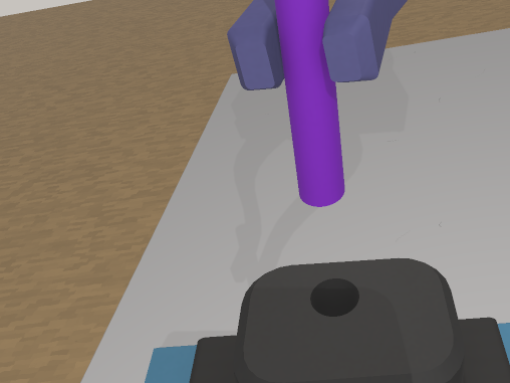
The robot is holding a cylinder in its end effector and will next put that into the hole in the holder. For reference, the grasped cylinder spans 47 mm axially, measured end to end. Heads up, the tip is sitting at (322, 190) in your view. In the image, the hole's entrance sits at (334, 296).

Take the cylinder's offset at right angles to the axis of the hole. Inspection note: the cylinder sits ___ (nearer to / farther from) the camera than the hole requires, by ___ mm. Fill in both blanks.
Nearer to, 4.5 mm

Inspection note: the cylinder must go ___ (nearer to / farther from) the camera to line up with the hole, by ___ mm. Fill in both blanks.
Farther from, 4.5 mm

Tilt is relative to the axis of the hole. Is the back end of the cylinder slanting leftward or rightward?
It slants leftward.

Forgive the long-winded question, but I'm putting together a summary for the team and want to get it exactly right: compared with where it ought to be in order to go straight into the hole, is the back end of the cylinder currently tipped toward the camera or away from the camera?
Toward

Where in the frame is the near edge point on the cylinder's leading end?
(322, 206)

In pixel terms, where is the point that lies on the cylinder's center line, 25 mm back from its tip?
(302, 12)

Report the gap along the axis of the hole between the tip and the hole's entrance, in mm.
22.2 mm

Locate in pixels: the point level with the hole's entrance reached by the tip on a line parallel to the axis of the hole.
(330, 322)
